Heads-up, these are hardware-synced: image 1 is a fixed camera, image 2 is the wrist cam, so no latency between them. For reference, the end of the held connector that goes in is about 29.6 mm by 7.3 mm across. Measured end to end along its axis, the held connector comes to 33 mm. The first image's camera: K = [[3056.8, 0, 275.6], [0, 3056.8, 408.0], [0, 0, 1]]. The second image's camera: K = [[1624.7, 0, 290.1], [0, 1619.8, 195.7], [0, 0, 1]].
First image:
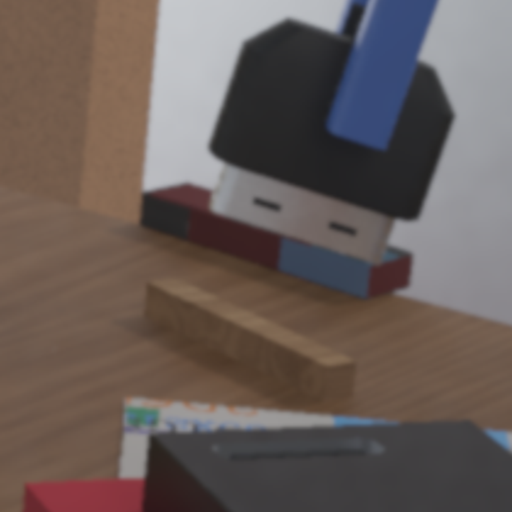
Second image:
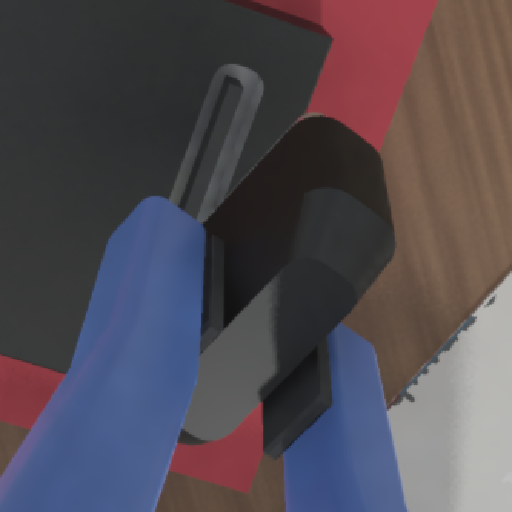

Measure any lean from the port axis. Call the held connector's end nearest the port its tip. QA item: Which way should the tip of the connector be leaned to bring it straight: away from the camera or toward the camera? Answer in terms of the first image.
The tip should be leaned 6.1° away from the camera.

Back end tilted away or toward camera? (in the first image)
away

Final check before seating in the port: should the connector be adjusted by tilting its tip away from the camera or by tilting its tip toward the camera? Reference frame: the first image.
It should be adjusted by tilting its tip 6.1° away from the camera.

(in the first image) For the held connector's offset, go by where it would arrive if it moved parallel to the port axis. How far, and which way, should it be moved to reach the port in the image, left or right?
4.6 mm right

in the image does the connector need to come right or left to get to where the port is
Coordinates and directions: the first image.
right

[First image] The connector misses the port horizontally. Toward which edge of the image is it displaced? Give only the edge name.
left

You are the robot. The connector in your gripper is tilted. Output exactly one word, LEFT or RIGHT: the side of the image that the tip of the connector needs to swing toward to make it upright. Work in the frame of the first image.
RIGHT

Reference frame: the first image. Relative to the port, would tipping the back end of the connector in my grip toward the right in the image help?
No

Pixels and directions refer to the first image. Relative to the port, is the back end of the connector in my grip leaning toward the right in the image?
Yes
